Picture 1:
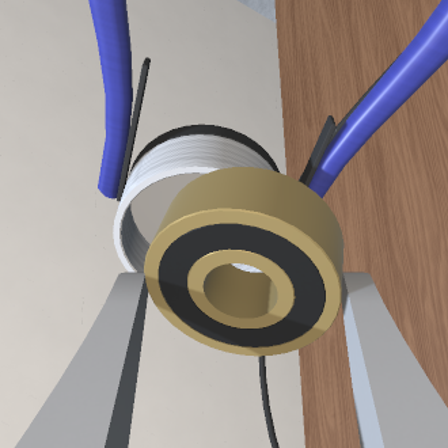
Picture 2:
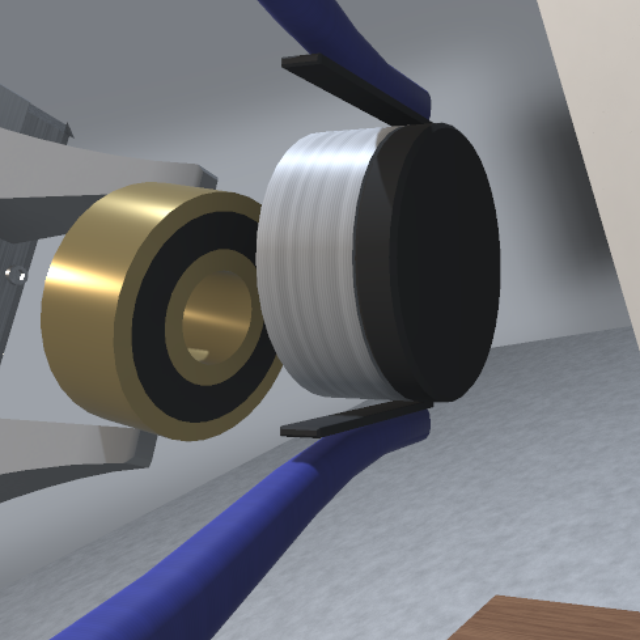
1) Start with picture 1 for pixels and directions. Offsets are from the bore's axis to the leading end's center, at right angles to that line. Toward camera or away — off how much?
11.5 mm toward the camera.

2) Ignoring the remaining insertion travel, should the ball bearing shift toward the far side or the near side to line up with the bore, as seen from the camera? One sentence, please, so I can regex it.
It should shift toward the far side.

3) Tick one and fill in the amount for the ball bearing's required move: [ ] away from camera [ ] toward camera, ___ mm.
Away from camera, 11.5 mm

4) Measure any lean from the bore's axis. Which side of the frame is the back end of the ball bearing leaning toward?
Left

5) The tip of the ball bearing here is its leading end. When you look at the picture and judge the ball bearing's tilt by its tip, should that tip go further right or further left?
The tip should go further left.

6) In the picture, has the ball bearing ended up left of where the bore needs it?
No
